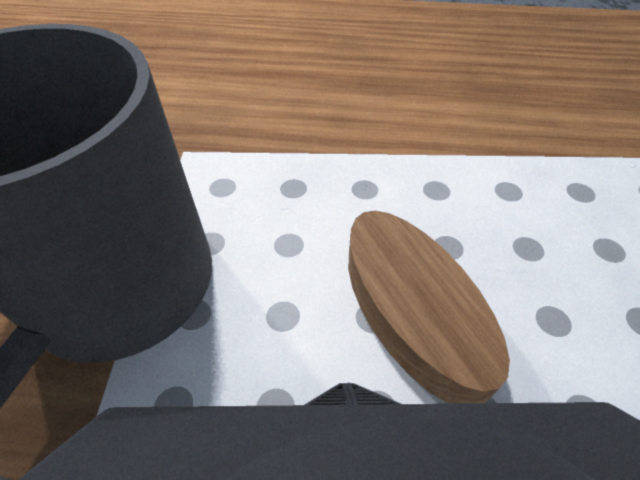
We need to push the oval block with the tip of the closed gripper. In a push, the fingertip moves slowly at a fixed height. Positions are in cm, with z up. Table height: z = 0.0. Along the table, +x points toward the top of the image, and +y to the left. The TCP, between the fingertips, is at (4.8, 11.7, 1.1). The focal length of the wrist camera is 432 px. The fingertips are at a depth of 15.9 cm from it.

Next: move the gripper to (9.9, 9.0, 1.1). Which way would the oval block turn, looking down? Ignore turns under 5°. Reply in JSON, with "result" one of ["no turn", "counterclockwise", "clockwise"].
{"result": "clockwise"}

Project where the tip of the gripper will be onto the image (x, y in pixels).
(401, 275)

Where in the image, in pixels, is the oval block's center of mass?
(417, 300)
